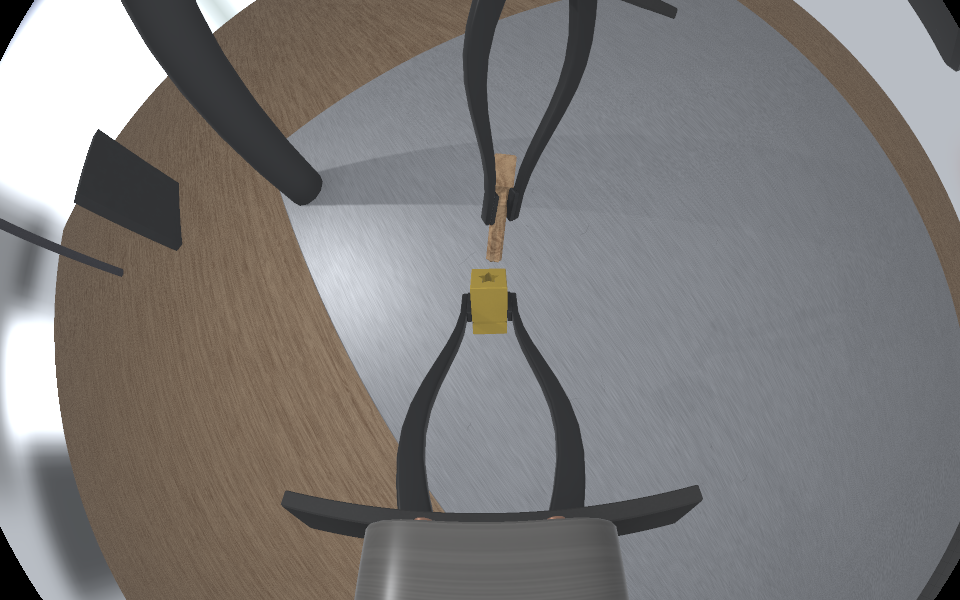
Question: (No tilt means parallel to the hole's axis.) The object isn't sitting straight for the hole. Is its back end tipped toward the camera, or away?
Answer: Away

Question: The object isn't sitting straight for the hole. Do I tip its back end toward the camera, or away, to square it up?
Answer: Toward

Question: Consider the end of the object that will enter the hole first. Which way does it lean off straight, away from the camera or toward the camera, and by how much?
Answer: Toward the camera, 16°

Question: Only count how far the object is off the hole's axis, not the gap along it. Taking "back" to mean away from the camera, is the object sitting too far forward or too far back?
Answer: too far back

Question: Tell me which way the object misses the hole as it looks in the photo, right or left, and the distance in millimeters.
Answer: Right, 3.0 millimeters

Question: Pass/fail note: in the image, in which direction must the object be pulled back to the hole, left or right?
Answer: Left

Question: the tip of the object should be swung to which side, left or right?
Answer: right

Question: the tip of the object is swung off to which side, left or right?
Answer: left

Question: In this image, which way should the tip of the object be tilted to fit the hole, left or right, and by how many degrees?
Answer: Right, 7 degrees
